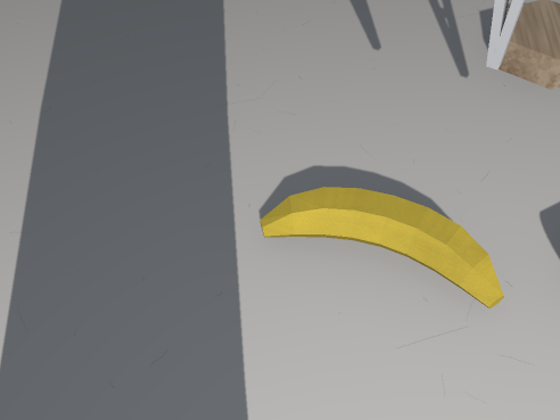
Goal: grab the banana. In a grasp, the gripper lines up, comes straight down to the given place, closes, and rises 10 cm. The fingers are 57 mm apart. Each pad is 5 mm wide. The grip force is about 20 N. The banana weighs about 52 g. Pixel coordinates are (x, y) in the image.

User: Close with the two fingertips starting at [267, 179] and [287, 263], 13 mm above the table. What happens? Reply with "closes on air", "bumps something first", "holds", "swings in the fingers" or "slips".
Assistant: slips
